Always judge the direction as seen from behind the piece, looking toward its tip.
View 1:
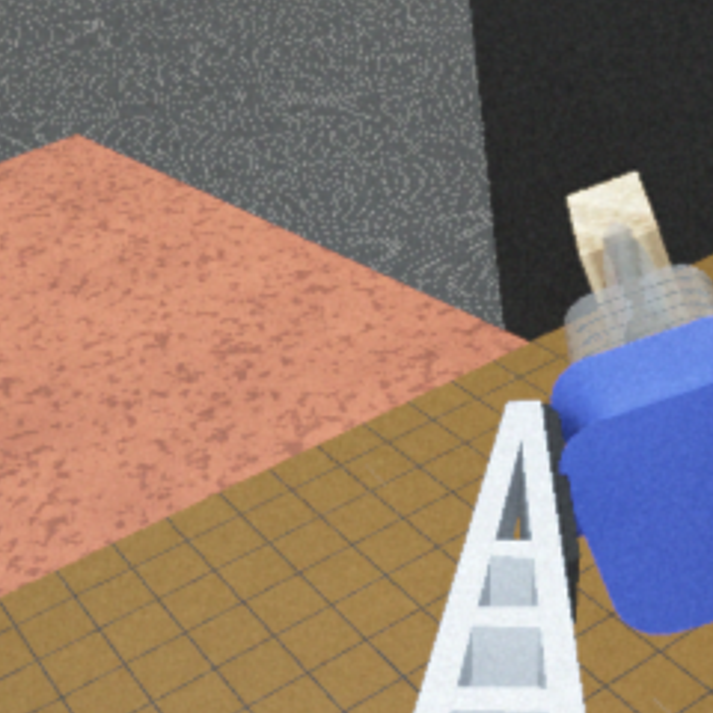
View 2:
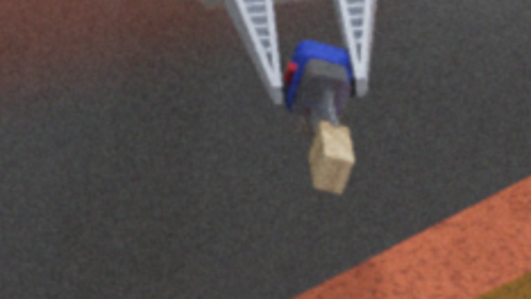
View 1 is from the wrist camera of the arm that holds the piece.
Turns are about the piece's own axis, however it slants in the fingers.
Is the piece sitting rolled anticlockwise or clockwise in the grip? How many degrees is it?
anticlockwise, 21.7 degrees
